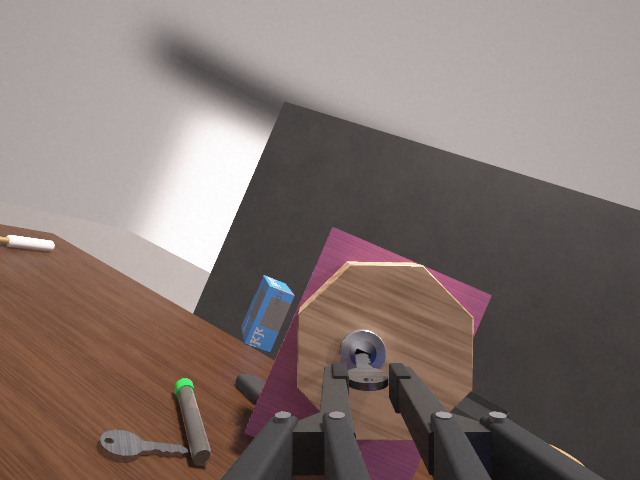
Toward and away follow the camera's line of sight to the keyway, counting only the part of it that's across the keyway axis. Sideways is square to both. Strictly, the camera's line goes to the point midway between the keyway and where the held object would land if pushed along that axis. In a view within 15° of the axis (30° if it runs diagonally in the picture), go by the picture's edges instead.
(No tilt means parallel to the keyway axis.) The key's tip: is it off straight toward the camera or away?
Toward, by 2°.
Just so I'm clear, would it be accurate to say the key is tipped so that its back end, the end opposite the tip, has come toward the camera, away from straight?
No
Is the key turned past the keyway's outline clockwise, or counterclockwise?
counterclockwise
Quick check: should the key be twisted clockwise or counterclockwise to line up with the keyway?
clockwise
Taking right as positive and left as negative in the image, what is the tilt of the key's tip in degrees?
3°
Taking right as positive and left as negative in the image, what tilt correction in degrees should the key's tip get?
-3°
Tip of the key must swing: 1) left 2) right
1
